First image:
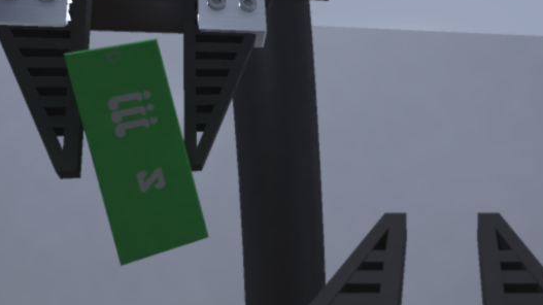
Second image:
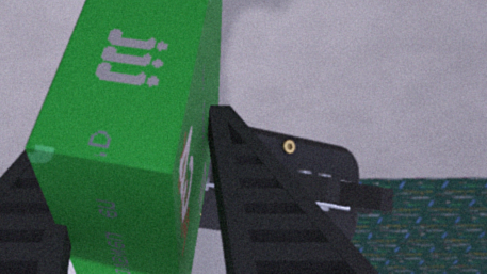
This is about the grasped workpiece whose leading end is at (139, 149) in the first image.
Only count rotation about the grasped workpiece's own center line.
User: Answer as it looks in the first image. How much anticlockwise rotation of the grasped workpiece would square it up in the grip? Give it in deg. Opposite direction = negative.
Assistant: -13

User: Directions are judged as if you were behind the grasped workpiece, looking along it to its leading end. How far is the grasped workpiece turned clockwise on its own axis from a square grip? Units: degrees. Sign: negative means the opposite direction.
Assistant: 13

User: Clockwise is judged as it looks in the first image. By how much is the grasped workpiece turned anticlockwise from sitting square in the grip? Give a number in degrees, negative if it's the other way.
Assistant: 13

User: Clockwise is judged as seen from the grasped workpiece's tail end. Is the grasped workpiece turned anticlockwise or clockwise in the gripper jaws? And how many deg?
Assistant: Clockwise, 13°
